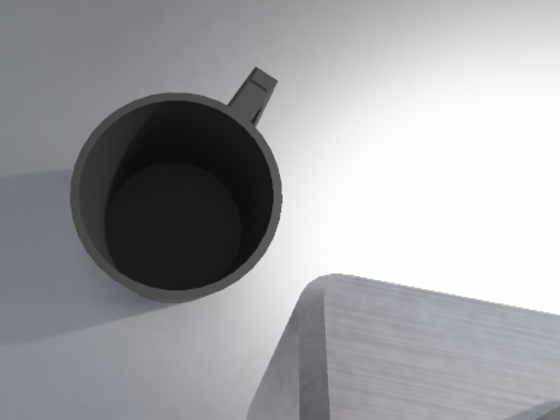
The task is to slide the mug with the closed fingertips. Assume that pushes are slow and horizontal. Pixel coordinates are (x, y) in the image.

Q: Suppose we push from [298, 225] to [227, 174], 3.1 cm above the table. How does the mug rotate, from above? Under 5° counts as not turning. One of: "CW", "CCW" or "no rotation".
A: CCW
